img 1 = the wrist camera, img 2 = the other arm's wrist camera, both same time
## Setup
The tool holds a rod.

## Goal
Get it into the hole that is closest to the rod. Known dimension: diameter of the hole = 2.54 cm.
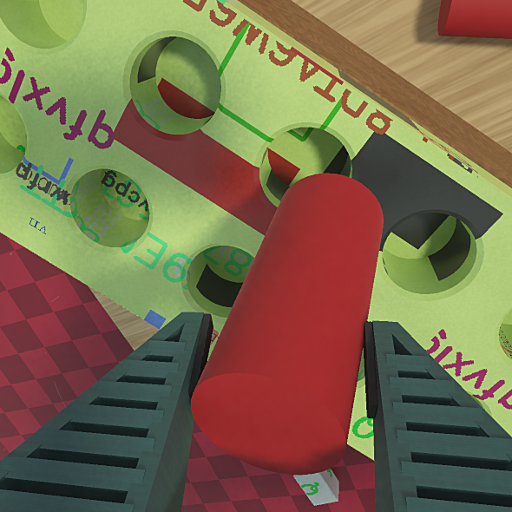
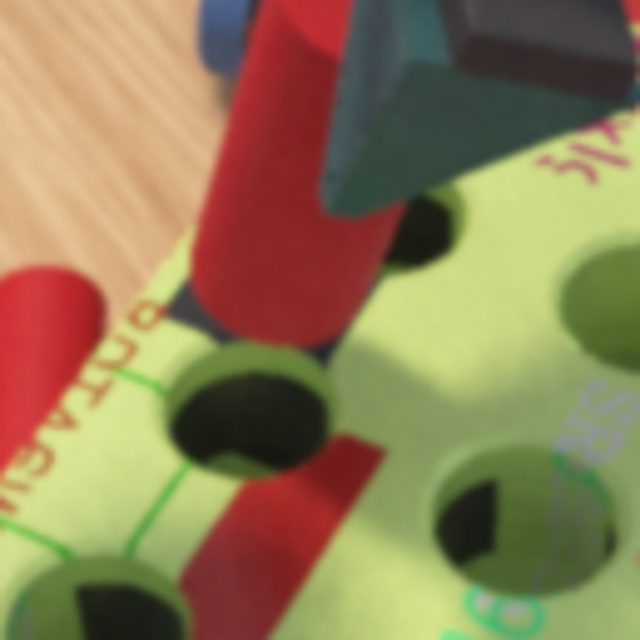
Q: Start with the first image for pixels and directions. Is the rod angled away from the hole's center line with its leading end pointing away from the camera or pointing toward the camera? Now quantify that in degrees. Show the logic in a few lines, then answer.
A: If it were straight, the rod would be seen about 21° from end-on
It's seen about 35° from end-on
Its rear end leans 35 - 21 = 14° away from the camera, so its leading end points toward the camera
=> toward, 14°
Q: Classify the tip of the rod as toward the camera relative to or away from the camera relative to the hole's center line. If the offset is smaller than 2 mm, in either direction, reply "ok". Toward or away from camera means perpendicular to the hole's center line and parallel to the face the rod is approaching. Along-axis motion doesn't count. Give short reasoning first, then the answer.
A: The first image: leading end at (329, 219), hole at (304, 174)
The second image: leading end at (277, 270), hole at (250, 402)
Let g be the gap along the axis, d the offset away from the first image's camera, and s the offset to the right in the first image
s ≈ 6.6 mm
In the first image it looks 10.1 mm out along the axis: 0.27 g + 0.96 d - 0.08 s = 10.1
In the second image it looks 17.8 mm out along the axis: 0.64 g + 0.02 d + 0.77 s = 17.8
Solving: g = 19.7 mm, d = 5.5 mm
=> away
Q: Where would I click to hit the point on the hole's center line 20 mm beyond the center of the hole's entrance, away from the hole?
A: (302, 197)
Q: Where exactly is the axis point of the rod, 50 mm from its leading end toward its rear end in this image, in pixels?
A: (280, 379)
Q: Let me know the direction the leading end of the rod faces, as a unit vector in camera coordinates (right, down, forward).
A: [0.32, -0.60, 0.74]
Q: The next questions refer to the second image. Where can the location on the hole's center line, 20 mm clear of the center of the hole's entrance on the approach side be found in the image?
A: (242, 308)
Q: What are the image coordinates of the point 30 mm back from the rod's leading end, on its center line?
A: (324, 139)
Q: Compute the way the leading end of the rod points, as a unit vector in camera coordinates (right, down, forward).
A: [-0.13, 0.55, 0.83]
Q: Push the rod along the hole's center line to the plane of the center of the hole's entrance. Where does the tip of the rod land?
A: (283, 363)
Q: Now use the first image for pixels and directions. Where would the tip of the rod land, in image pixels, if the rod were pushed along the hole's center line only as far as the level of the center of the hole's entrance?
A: (328, 194)
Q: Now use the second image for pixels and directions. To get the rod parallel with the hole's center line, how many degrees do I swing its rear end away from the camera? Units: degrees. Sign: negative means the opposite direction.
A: 10
